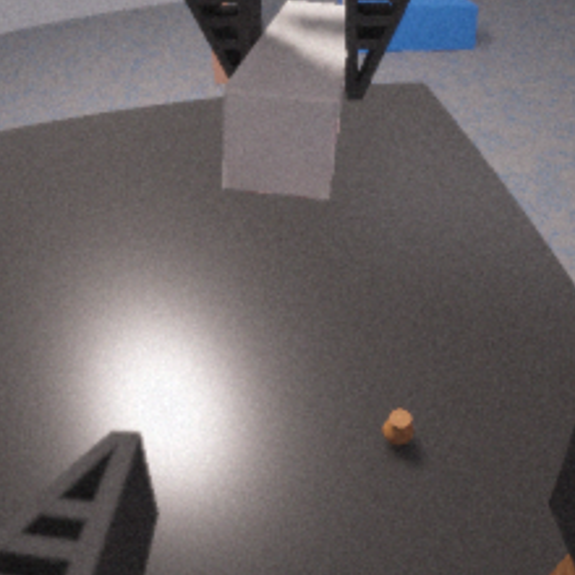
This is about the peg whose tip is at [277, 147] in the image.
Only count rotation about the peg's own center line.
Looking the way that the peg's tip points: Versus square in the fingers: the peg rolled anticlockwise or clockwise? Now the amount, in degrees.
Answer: Anticlockwise, 6°
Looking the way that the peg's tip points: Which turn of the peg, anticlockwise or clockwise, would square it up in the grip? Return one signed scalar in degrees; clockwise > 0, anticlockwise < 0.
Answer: 6
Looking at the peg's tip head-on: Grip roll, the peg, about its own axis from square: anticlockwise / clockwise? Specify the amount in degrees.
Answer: Clockwise, 6°
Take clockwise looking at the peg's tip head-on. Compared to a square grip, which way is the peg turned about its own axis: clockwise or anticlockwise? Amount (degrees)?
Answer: Clockwise, 6°
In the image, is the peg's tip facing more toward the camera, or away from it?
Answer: Toward
